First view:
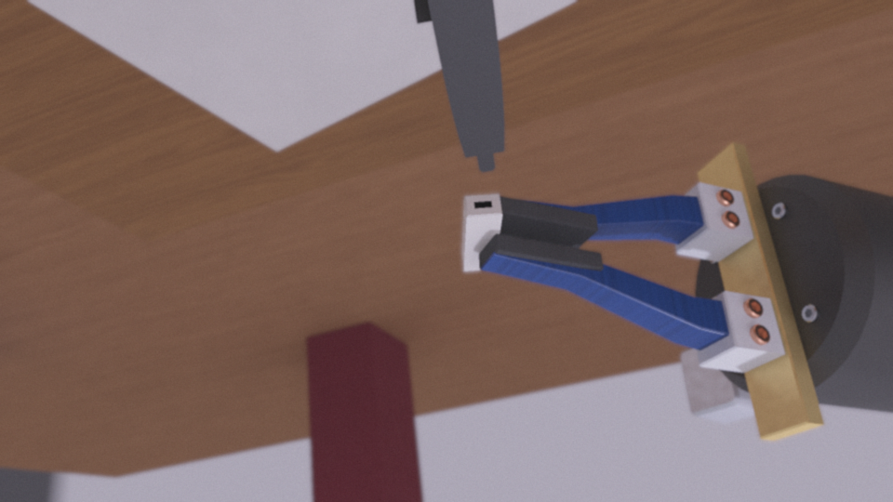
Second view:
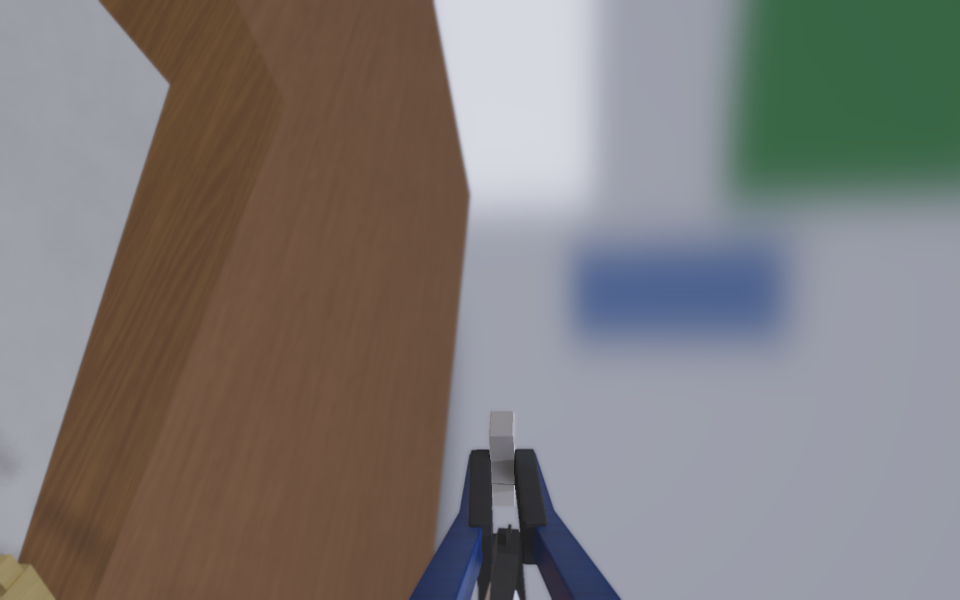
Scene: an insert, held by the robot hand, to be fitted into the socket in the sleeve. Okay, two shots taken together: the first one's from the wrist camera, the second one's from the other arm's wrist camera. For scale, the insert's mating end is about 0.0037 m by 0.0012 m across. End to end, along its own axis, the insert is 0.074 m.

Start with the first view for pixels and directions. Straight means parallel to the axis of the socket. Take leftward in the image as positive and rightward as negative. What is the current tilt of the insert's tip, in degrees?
-9°
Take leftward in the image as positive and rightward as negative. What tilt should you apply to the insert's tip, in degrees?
9°
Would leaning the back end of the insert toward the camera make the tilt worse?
No
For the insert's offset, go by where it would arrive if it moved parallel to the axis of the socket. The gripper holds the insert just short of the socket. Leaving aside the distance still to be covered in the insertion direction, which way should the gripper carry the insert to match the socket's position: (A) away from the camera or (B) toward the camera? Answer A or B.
A
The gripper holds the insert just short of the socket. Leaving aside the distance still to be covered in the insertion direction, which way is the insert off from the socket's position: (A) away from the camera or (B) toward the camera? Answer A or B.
B
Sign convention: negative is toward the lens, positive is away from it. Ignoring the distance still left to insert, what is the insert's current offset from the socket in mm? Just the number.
-1.5
